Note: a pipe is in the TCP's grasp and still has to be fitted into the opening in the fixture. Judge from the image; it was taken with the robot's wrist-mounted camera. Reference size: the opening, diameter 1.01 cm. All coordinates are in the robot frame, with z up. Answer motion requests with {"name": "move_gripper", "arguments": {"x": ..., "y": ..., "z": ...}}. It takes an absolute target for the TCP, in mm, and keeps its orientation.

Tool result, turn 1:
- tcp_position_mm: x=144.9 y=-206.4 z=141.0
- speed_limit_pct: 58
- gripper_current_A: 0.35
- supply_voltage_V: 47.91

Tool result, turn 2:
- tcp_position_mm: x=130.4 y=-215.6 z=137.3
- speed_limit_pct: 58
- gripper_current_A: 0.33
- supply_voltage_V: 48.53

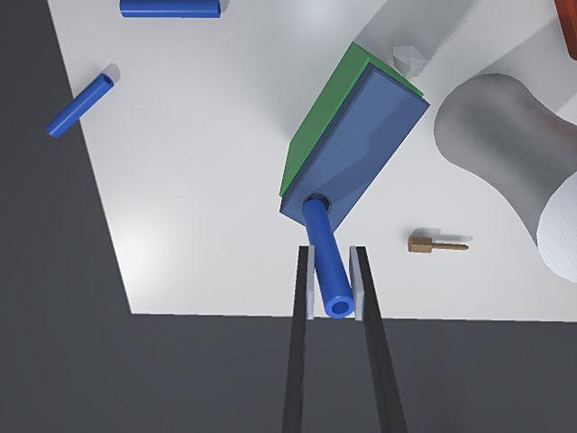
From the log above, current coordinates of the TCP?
x=130.4 y=-215.6 z=137.3

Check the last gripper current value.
0.33 A

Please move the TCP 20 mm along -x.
{"name": "move_gripper", "arguments": {"x": 110.4, "y": -215.6, "z": 137.3}}

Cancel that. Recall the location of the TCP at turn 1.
x=144.9 y=-206.4 z=141.0
